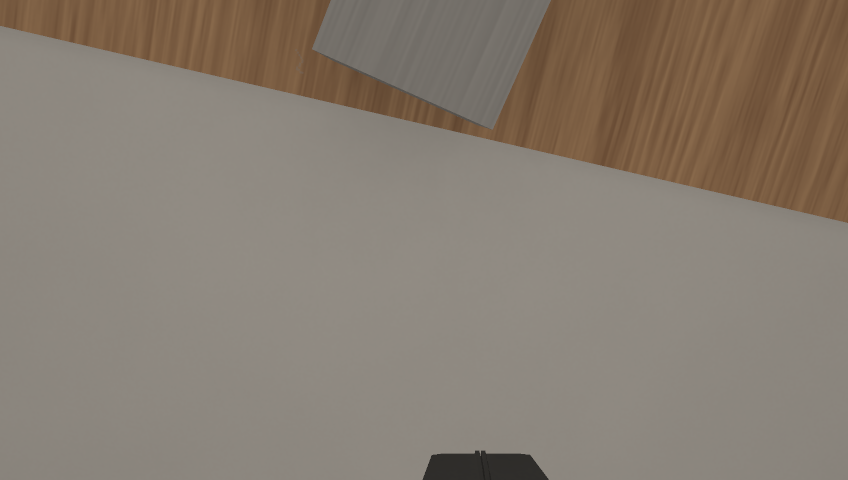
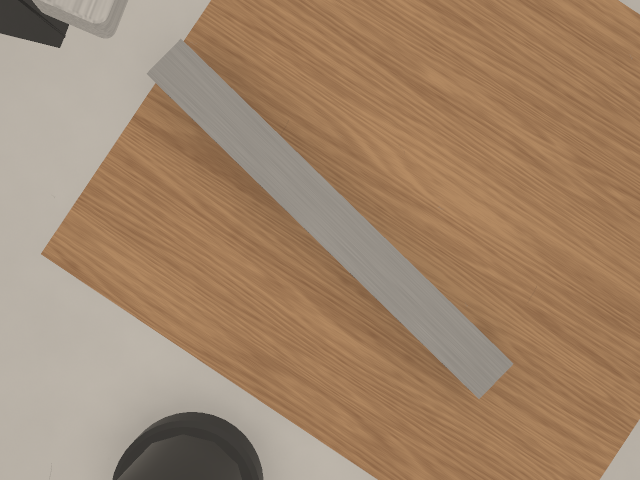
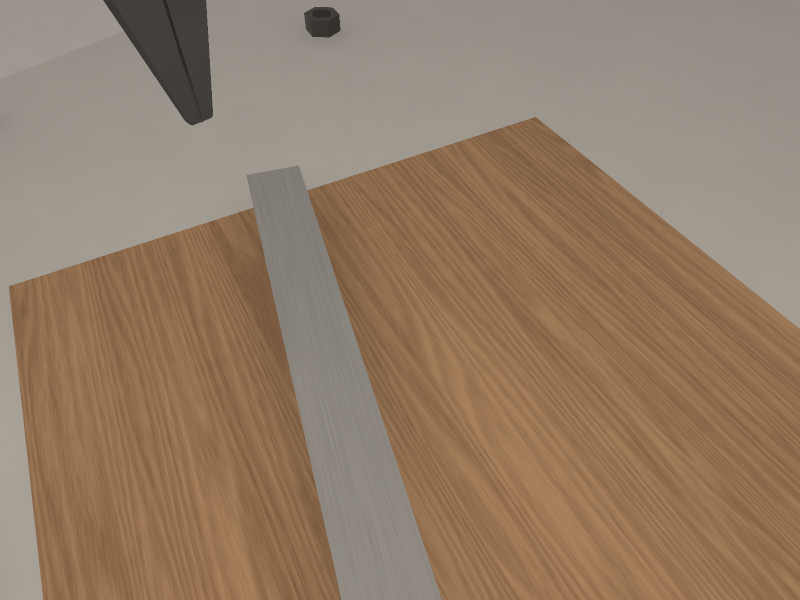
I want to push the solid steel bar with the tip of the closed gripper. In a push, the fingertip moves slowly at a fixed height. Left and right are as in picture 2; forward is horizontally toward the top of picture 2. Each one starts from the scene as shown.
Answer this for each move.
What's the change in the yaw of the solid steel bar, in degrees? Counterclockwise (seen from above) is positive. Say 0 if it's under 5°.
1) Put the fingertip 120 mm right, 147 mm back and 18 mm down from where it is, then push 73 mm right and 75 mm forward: 24
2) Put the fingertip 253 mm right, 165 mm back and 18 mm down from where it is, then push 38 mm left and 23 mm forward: 0
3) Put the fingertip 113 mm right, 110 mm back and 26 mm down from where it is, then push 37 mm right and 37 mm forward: -18
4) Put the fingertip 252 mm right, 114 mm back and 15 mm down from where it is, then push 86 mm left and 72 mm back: -27
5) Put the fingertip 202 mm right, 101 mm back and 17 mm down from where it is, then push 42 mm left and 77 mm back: -27
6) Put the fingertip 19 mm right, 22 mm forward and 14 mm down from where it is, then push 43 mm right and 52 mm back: 0
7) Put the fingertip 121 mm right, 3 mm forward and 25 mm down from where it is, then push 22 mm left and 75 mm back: 16
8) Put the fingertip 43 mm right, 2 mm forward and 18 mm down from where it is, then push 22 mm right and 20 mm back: 0
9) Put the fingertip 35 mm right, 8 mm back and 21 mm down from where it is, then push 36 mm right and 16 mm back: 0
